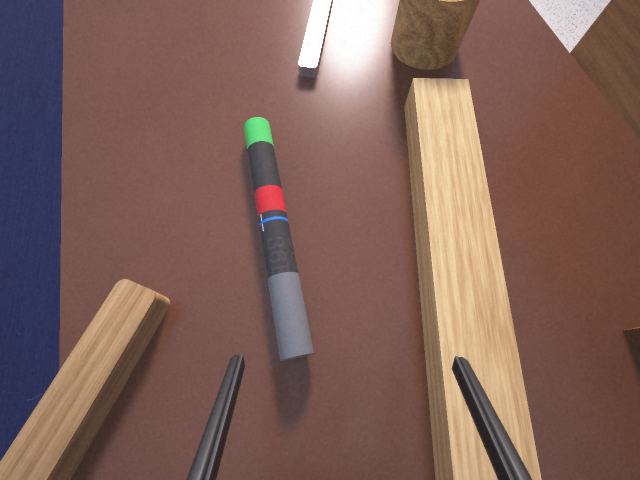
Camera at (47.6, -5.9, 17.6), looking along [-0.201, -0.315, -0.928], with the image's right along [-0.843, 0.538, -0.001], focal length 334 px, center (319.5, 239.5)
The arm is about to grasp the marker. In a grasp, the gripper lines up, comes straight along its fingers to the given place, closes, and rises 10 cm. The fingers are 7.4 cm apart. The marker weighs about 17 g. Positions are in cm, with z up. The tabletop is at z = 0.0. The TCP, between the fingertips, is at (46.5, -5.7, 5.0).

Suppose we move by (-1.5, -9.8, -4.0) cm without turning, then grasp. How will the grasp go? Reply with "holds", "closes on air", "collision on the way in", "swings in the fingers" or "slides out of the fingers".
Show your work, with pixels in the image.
Open fingertips: (201, 192) and (331, 193)
Their height above the table: 1.0 cm
Way in: clear.
The fingers overlap it by 1.3 cm from their tips.
Width at the pads: 1.6 cm
Once gripped, the pads press on it about 20° from head-on.
Weight: about 17 g
Center of mass: (274, 226)
The pads can hold that.
Answer: holds

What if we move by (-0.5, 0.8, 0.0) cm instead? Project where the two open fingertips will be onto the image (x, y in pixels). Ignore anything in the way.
(268, 371) and (479, 373)

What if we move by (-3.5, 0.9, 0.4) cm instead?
(339, 325) and (547, 327)
